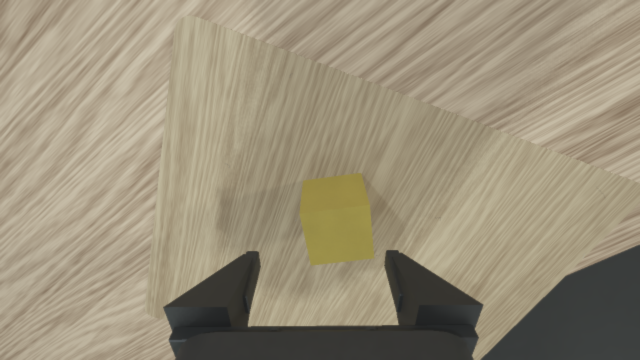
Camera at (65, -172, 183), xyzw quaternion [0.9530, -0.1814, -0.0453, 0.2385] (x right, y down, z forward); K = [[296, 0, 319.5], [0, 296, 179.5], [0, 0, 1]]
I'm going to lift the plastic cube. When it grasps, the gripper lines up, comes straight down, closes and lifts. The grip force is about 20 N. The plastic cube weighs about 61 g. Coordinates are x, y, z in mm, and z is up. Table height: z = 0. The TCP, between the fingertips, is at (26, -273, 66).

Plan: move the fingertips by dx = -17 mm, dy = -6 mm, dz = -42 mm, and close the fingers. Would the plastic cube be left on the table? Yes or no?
Yes
